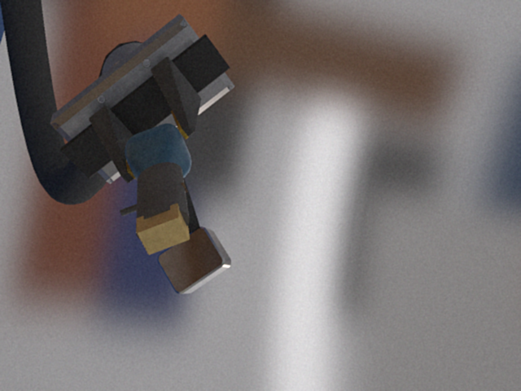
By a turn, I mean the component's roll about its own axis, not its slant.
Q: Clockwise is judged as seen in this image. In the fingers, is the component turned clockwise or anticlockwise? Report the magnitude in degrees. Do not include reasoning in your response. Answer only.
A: 16 degrees clockwise
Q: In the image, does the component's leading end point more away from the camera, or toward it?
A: toward
